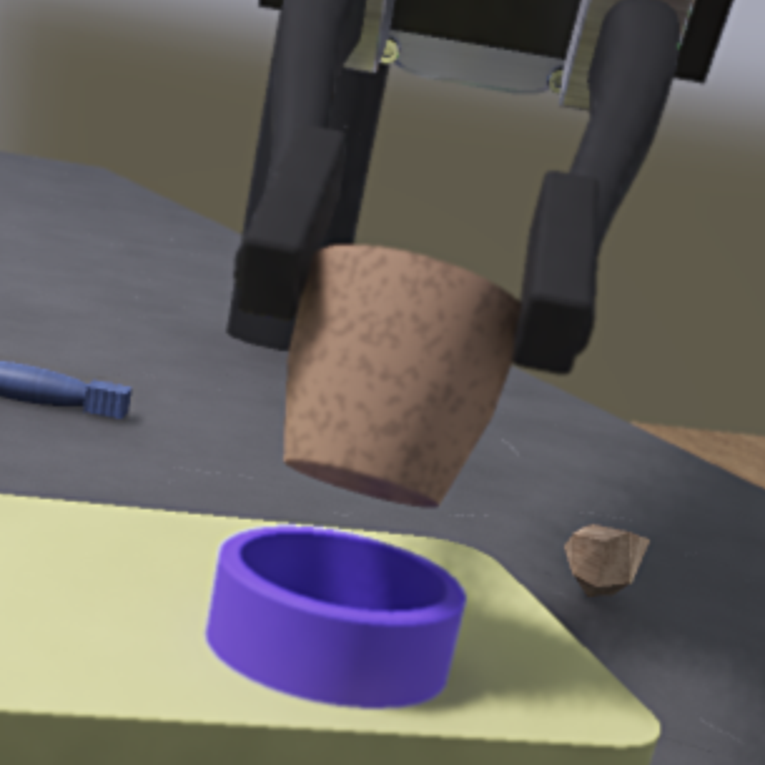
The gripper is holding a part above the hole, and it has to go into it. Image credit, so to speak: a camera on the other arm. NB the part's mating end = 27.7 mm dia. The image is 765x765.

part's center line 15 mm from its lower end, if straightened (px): (384,370)
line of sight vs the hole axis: 71°
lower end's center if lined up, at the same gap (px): (361,479)

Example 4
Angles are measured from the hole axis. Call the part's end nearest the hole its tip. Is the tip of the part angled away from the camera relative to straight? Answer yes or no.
no

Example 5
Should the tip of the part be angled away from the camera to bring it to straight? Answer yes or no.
yes
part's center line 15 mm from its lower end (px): (393,373)
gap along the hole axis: 12.8 mm
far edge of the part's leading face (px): (356,493)
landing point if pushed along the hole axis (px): (342,574)

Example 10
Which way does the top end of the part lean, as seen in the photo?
Right

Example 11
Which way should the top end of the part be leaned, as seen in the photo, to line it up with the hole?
Left
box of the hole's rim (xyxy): [238, 531, 447, 612]
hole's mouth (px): (343,569)
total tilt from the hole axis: 23°
